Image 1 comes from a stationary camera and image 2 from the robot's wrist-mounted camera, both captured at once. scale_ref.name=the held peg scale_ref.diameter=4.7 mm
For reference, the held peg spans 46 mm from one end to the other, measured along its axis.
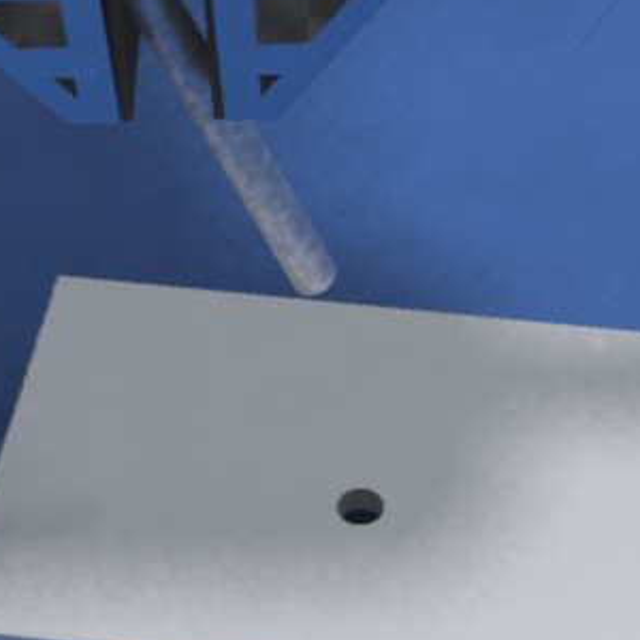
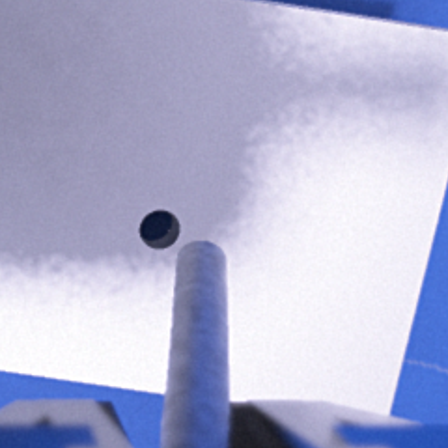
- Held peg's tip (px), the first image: (314,276)
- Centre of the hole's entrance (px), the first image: (360,506)
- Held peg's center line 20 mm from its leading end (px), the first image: (245,157)
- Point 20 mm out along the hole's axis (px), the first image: (357,382)
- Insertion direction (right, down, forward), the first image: [0.04, 0.68, 0.73]
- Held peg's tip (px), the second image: (201,262)
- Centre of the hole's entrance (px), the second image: (159,229)
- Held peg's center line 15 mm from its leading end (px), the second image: (199,345)
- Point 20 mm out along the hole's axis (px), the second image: (210,285)
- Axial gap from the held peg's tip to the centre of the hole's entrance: 3.0 cm
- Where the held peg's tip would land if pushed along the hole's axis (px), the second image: (128,184)
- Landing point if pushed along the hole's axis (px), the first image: (322,465)
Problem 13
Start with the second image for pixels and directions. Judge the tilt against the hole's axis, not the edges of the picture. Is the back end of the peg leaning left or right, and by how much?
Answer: Left, 18°
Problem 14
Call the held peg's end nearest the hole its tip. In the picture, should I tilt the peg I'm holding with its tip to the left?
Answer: Yes
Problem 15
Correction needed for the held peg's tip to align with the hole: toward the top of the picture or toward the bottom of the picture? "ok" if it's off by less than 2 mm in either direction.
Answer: Down
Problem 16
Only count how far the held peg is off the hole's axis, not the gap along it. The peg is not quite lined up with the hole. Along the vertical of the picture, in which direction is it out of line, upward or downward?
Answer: Upward
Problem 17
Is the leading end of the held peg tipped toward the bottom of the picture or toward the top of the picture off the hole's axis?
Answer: Up
